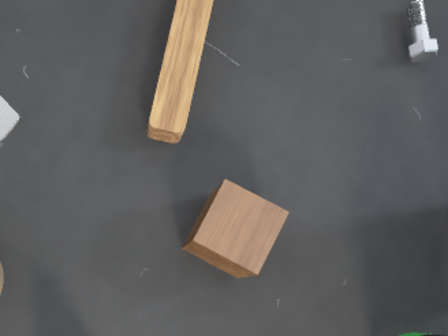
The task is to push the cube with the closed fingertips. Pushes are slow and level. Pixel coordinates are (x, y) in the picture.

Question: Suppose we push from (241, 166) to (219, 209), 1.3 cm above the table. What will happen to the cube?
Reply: It slides, and turns counterclockwise by about 25° (seen from above).
